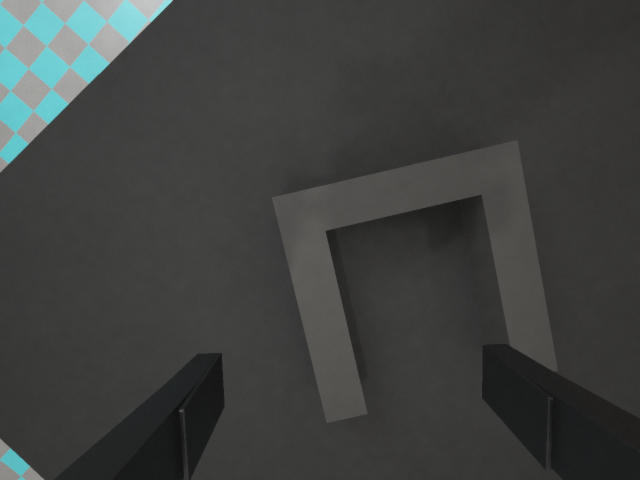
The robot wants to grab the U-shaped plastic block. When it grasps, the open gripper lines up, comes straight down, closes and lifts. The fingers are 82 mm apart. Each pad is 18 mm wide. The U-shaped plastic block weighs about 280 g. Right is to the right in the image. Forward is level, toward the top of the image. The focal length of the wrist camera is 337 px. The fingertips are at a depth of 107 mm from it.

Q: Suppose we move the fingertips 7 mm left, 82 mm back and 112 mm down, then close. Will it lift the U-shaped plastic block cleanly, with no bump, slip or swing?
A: No.
